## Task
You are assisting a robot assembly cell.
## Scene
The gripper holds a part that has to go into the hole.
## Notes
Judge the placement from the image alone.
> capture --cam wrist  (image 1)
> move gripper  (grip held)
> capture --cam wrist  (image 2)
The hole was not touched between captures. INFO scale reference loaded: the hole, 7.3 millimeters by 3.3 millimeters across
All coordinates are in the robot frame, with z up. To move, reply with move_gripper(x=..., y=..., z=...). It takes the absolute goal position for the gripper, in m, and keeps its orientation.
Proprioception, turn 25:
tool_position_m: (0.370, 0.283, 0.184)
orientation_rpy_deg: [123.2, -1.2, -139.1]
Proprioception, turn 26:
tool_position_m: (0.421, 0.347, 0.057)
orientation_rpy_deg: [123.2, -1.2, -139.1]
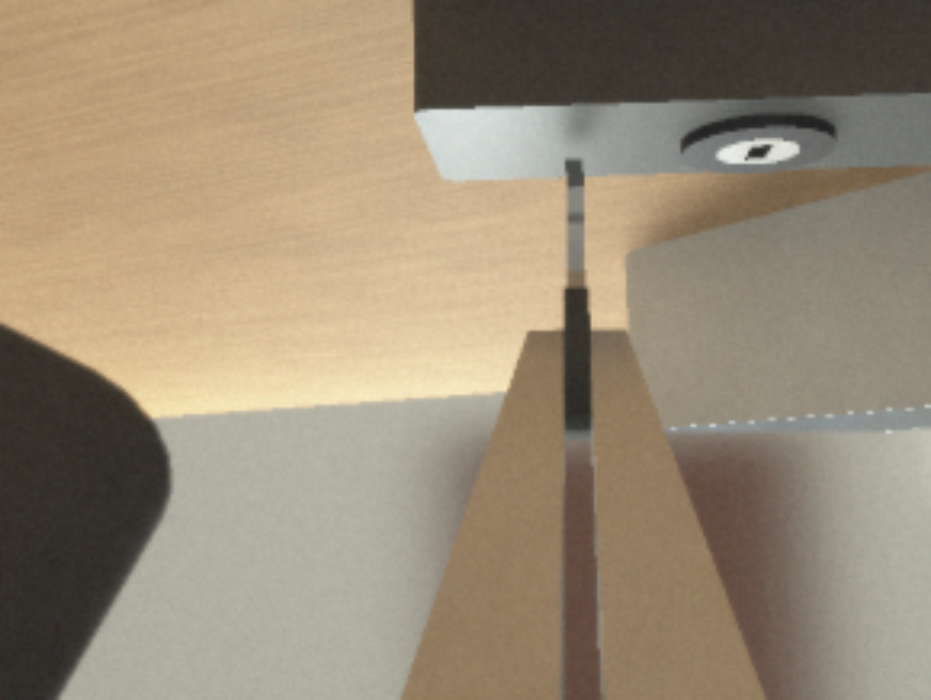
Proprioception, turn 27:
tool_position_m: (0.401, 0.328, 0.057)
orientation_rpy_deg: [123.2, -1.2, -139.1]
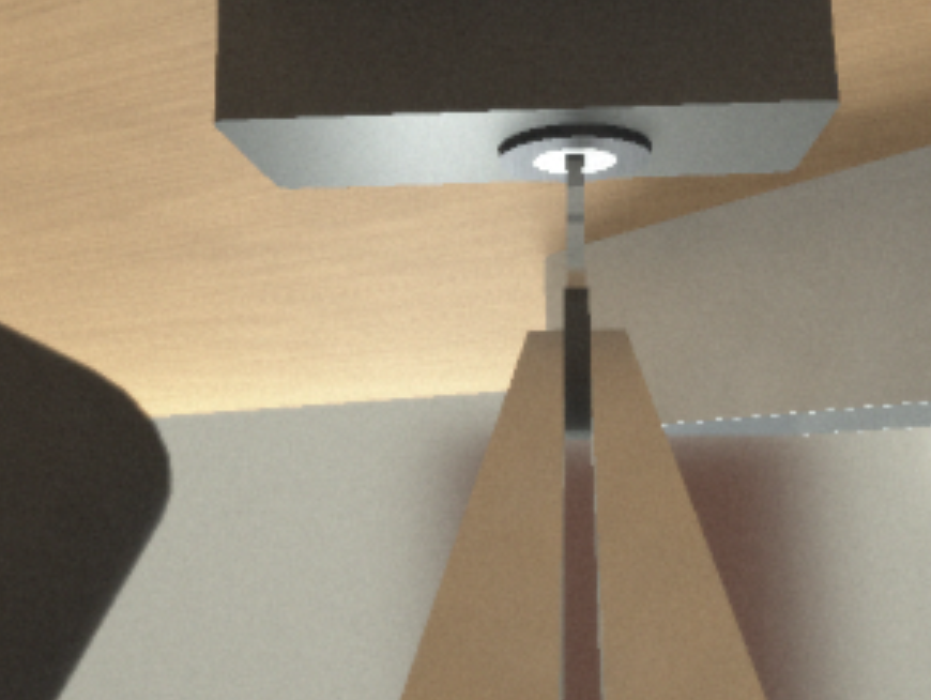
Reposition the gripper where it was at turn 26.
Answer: move_gripper(x=0.421, y=0.347, z=0.057)

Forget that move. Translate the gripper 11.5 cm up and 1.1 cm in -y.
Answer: move_gripper(x=0.401, y=0.317, z=0.172)
